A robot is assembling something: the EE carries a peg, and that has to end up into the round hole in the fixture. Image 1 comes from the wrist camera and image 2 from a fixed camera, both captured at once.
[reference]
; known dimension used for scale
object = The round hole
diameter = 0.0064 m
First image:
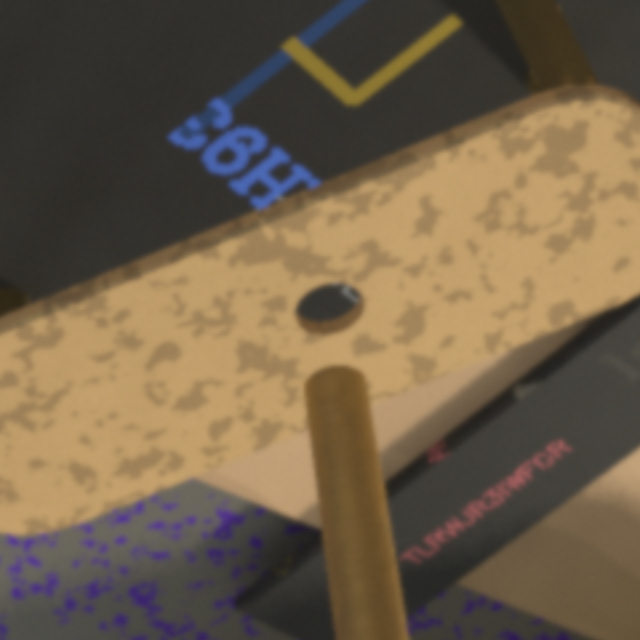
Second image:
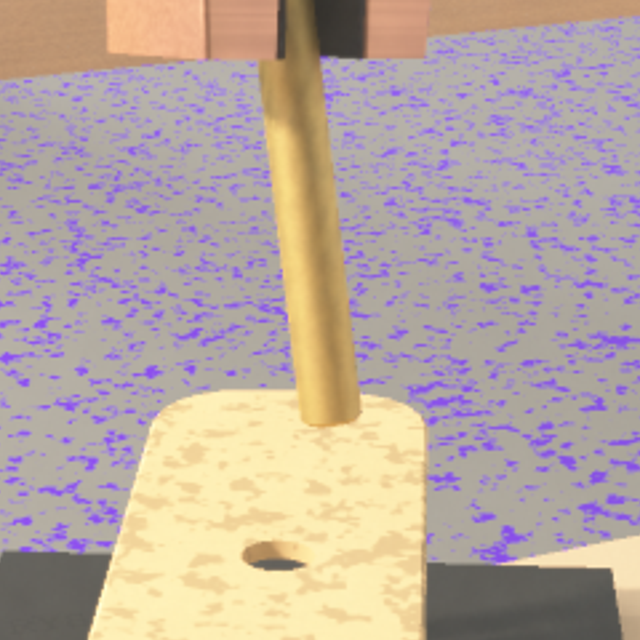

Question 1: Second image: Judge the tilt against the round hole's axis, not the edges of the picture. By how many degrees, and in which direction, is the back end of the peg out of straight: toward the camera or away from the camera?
7°, away from the camera
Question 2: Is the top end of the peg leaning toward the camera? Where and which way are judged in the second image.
No
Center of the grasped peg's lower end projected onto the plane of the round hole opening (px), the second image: (331, 555)
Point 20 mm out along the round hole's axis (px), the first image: (377, 482)
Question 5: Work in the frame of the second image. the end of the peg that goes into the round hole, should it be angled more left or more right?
left
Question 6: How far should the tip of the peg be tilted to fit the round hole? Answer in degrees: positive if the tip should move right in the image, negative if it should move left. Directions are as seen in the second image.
-7°
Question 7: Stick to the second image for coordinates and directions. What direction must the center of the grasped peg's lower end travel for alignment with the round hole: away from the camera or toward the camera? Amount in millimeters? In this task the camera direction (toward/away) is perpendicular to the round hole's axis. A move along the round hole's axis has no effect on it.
0.2 mm toward
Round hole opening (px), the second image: (278, 555)
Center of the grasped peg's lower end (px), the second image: (331, 420)
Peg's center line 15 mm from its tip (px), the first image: (358, 545)
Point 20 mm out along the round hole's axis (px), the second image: (278, 334)
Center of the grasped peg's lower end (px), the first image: (334, 380)
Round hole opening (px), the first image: (329, 309)
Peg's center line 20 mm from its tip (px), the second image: (303, 186)
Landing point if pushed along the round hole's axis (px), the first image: (307, 279)
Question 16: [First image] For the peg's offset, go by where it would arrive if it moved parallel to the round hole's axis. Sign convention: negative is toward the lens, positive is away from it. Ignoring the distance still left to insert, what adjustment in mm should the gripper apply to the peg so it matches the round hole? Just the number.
4.4
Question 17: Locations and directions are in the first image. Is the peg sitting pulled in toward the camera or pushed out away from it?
Pulled in toward the camera, 4.4 mm.
